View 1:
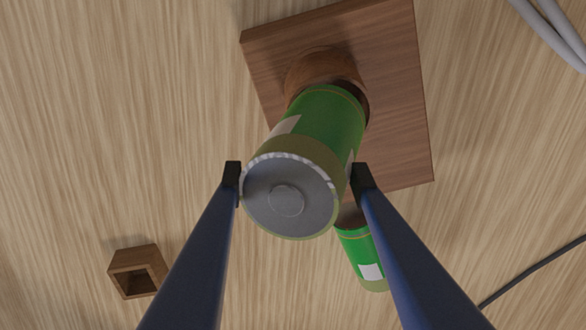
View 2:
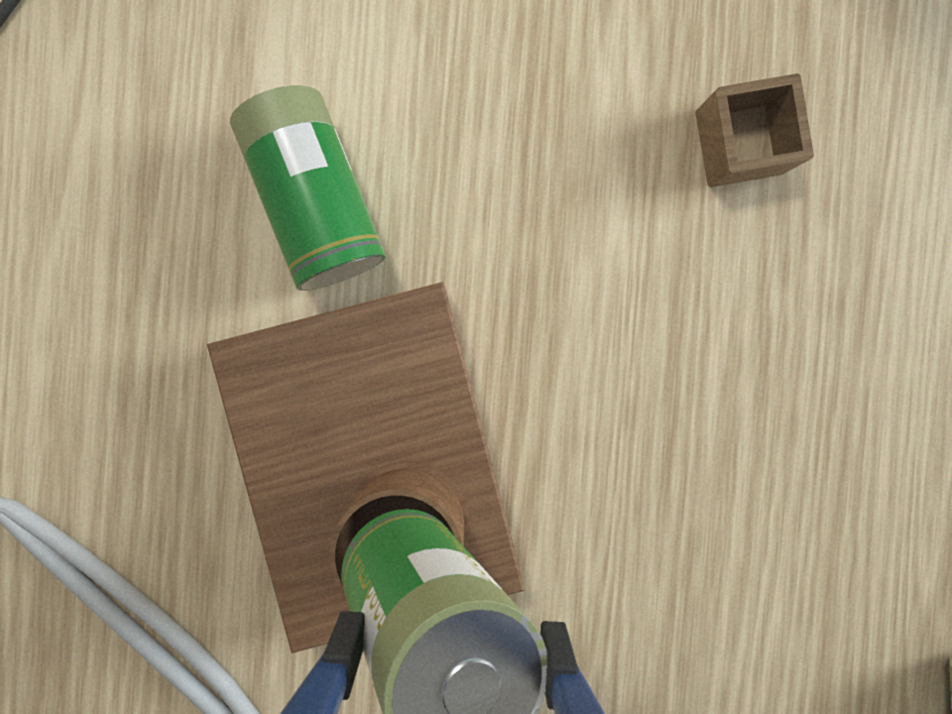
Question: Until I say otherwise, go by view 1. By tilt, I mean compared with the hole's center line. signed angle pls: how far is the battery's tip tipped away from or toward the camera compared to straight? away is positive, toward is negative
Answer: +7°
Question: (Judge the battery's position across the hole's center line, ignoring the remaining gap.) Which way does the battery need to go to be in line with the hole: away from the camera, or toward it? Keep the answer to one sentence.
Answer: It needs to go away from the camera.
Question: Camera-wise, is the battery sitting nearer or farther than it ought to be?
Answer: nearer
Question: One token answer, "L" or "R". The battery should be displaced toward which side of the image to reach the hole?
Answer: R
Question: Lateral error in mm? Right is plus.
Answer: -1.7 mm
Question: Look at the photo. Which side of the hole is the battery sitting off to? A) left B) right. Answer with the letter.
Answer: A
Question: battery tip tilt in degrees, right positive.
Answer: 17
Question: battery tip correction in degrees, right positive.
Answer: -17
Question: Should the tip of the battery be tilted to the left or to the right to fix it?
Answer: The tip should be tilted to the left.
